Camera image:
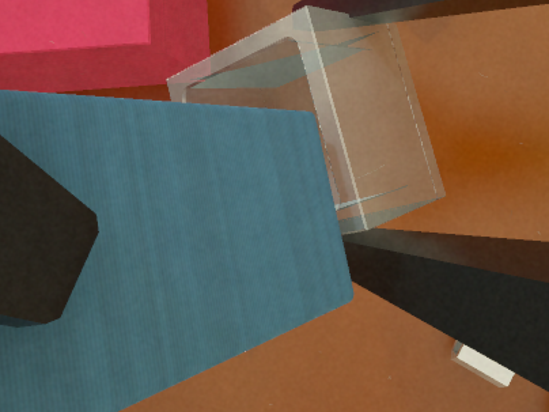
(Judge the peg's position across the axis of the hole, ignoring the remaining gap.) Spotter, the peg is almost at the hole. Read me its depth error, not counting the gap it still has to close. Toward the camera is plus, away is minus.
+7 mm

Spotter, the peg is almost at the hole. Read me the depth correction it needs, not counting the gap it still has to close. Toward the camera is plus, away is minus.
-7 mm

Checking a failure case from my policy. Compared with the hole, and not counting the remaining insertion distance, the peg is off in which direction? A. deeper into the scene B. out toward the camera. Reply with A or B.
B

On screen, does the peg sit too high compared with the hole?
No

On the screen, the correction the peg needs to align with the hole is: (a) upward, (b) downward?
(a) upward

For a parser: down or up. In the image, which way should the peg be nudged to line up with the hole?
up

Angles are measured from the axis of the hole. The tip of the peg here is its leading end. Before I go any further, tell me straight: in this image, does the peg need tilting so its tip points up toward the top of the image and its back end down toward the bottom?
Yes

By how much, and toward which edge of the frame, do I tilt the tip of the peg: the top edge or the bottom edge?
5° toward the top edge
